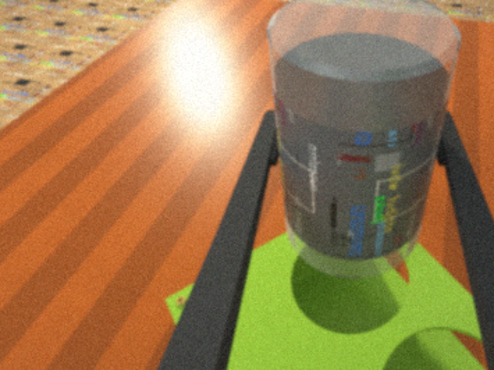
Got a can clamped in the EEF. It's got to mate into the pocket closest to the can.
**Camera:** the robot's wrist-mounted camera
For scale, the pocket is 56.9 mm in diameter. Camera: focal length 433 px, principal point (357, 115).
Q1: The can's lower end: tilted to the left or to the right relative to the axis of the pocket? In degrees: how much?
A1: left, 1°

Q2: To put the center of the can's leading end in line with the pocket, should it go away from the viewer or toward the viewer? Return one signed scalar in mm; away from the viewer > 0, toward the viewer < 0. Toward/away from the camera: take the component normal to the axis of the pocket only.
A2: 1

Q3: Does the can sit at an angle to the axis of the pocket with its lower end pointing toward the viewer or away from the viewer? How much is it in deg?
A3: away, 1°

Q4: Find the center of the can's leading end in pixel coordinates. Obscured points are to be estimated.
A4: (353, 220)

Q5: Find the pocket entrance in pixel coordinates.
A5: (350, 274)

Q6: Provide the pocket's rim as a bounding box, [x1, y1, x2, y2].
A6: [291, 226, 409, 334]

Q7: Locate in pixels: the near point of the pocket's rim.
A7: (349, 334)

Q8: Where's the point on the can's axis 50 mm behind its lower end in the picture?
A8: (358, 129)

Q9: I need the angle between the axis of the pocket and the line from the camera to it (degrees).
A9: 32°

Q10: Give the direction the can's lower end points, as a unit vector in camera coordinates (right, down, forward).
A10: [-0.04, 0.78, 0.62]

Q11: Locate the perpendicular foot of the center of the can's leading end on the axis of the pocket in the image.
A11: (351, 218)

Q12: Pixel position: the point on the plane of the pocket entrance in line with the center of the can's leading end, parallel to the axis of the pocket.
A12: (352, 276)
